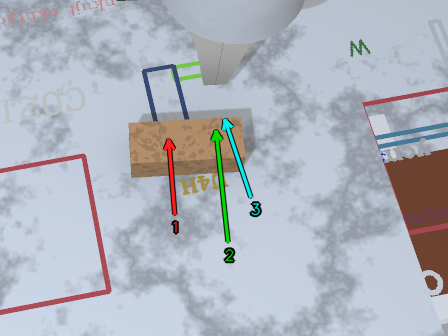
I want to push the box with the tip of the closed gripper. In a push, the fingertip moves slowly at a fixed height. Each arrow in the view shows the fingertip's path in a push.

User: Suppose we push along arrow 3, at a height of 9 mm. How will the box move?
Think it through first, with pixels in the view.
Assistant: The push goes from (250, 196) to (225, 120).
In the view, it goes mostly up.
The center of mass is at (185, 147).
The push's line passes right of the center of mass.
Pushing up, right of the center of mass, turns it counterclockwise.
Answer: It slides, and turns counterclockwise by about 45° (seen from above).
